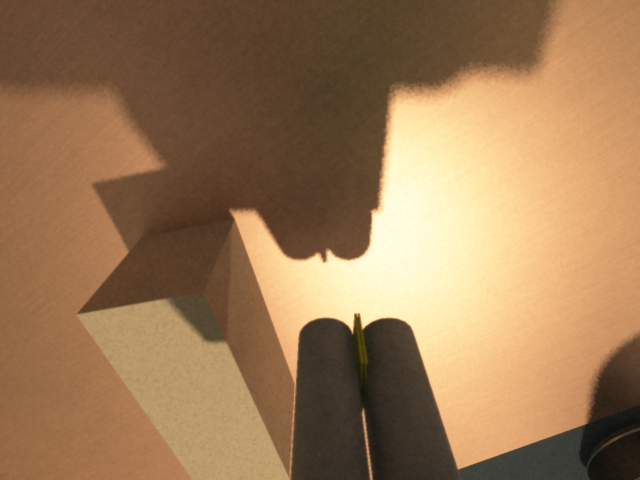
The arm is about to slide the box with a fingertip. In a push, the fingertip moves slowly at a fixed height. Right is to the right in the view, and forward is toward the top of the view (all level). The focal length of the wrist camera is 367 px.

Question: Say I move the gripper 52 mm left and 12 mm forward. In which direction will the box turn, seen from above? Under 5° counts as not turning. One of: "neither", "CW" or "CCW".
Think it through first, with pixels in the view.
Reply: The push goes from [354, 344] to [137, 310].
In the view, it goes mostly left.
The center of mass is at [216, 359]. Projected to the push's height, it's at [205, 397].
The push's line passes above the center of mass.
Pushing left, above the center of mass, turns it counterclockwise.
Answer: CCW

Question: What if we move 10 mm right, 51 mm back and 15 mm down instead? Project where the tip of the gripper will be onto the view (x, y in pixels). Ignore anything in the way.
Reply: [372, 416]

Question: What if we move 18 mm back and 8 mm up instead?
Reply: [354, 419]

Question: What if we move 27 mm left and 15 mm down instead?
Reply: [257, 305]

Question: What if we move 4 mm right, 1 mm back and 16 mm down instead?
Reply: [363, 305]

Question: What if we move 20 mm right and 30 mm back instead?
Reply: [418, 418]

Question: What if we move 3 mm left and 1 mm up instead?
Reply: [341, 346]

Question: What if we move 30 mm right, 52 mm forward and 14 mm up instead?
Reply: [580, 157]
